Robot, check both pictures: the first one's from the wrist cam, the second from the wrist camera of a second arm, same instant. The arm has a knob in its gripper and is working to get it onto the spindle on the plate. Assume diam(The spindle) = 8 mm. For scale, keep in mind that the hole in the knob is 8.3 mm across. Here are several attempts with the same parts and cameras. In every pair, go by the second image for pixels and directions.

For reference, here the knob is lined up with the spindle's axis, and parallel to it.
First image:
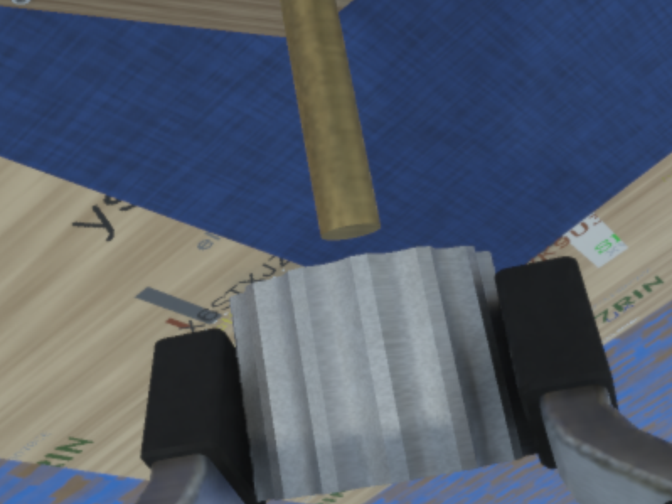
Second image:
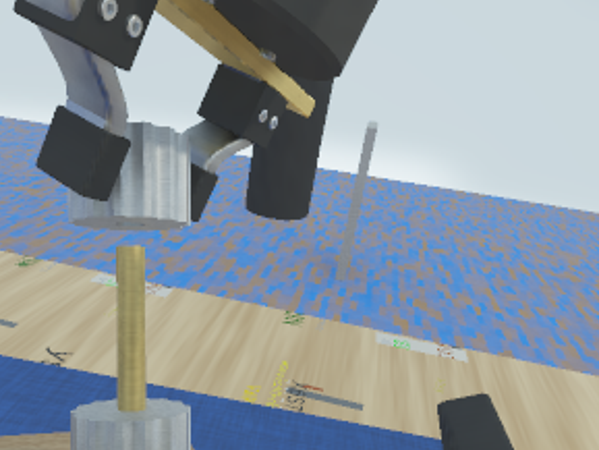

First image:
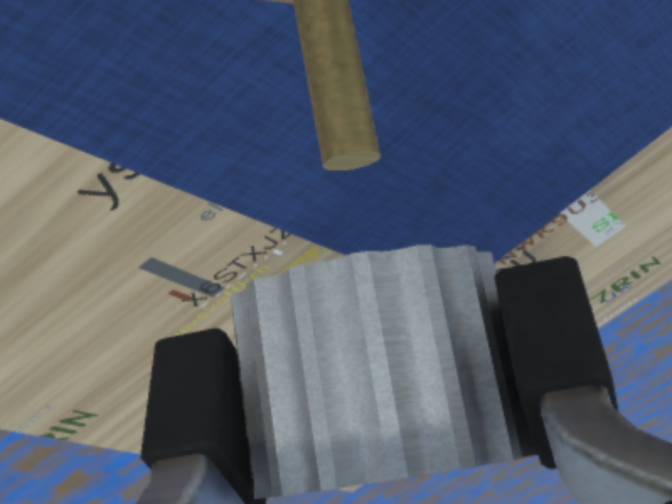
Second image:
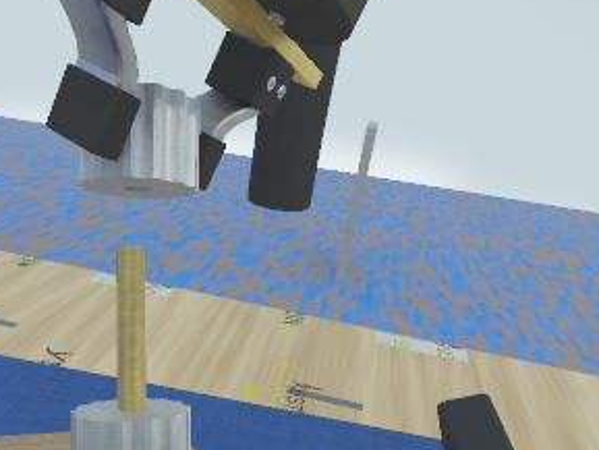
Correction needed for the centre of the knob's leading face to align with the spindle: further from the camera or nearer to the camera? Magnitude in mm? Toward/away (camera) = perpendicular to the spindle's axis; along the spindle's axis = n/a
0.0 mm
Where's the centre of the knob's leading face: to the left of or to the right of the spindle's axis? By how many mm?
Right, 2.3 mm
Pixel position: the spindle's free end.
(130, 246)
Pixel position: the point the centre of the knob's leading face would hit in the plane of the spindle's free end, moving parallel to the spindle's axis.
(138, 247)
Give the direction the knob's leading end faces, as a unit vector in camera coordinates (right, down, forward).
[-0.02, 1.00, 0.05]

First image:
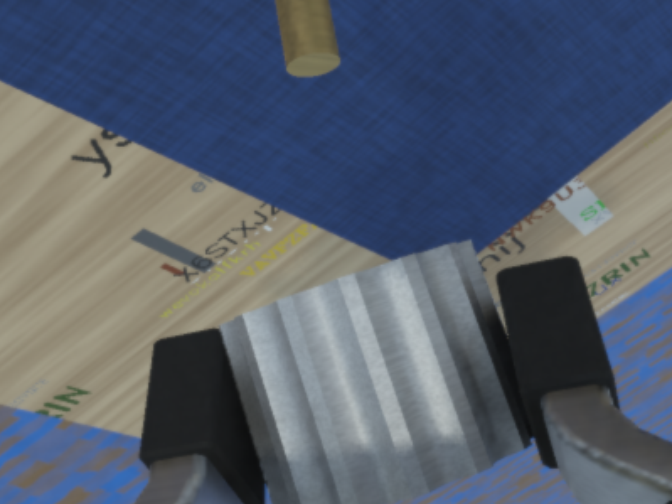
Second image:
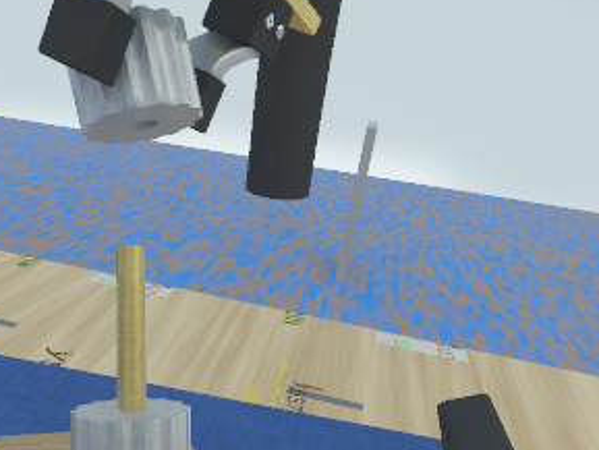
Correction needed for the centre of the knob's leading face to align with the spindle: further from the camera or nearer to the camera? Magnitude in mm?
Further, 2.9 mm
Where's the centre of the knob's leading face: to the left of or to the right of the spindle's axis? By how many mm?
Right, 3.8 mm
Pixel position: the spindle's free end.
(130, 246)
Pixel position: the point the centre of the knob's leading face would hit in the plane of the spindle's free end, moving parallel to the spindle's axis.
(144, 246)
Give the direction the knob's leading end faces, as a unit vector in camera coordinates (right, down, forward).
[0.20, 0.98, 0.08]

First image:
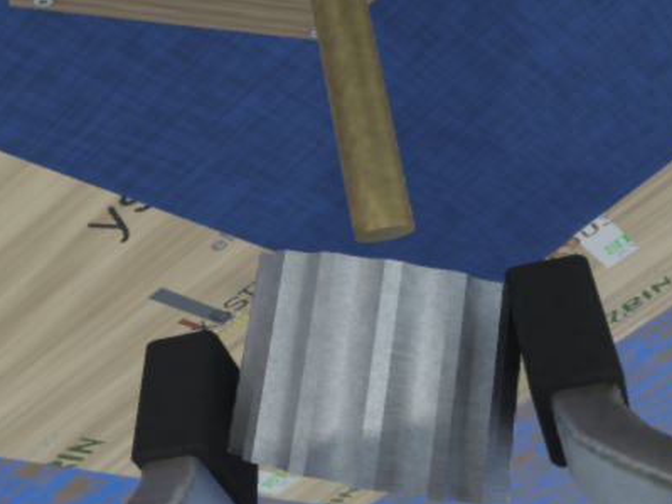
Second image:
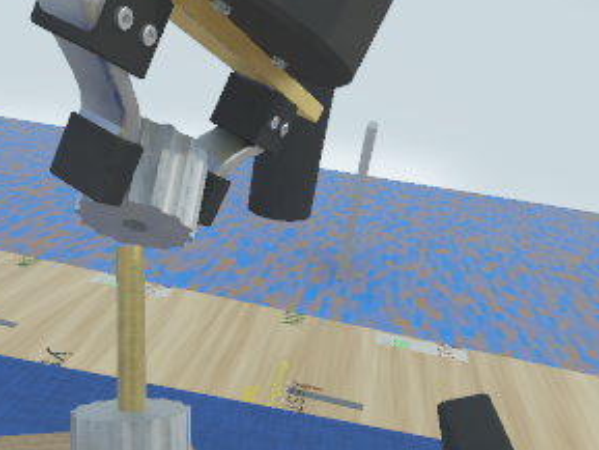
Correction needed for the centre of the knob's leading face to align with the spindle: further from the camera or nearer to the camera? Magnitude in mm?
Further, 0.8 mm
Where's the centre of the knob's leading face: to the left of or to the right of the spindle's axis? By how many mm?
Right, 1.3 mm
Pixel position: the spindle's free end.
(130, 246)
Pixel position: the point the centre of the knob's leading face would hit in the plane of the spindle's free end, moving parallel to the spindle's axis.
(135, 246)
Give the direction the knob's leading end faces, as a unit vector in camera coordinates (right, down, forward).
[-0.16, 0.96, -0.24]

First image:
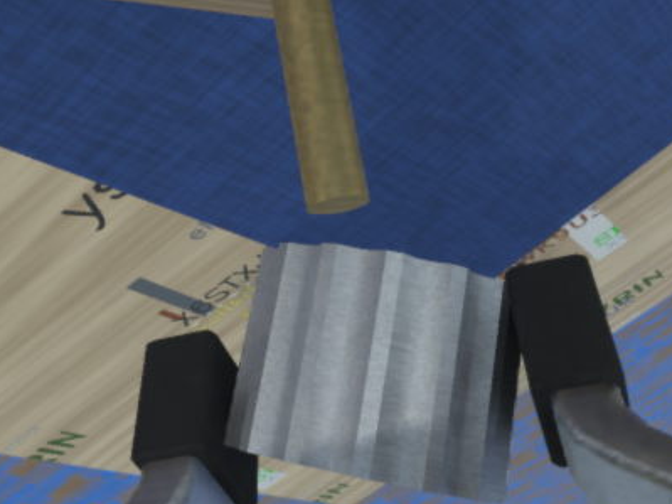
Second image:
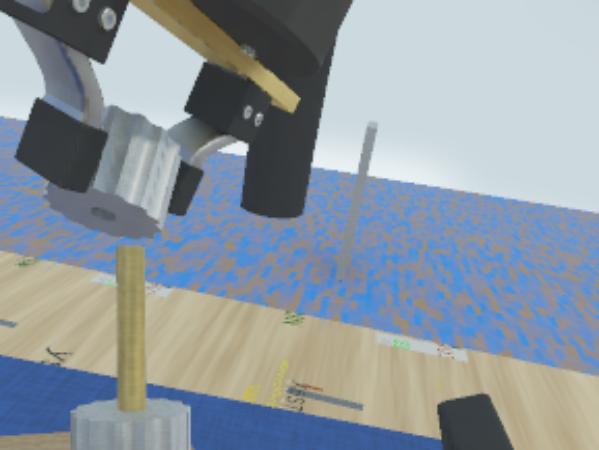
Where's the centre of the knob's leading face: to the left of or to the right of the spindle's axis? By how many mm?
Left, 7.5 mm
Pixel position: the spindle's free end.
(130, 246)
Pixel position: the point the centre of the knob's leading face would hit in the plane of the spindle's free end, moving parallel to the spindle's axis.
(103, 246)
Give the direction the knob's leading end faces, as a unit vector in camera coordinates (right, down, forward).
[-0.22, 0.95, -0.22]

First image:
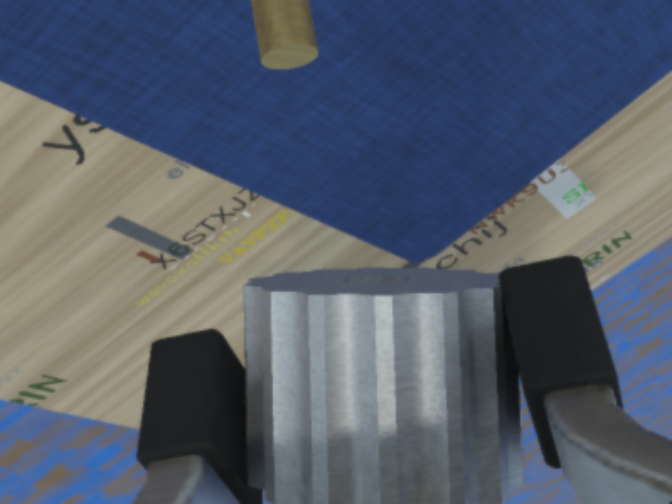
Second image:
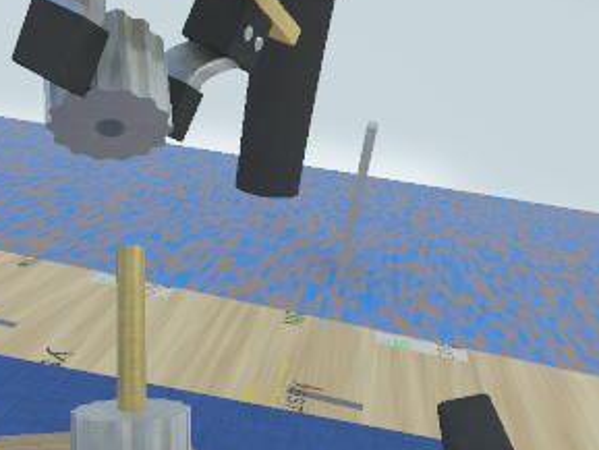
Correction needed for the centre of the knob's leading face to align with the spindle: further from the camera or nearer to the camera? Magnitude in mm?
Further, 3.3 mm
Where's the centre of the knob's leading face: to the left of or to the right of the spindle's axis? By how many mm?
Left, 5.2 mm
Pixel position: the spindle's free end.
(130, 246)
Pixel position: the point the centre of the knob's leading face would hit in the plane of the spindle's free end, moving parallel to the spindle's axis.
(111, 245)
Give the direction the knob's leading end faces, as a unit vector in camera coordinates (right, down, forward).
[0.11, 0.97, -0.23]
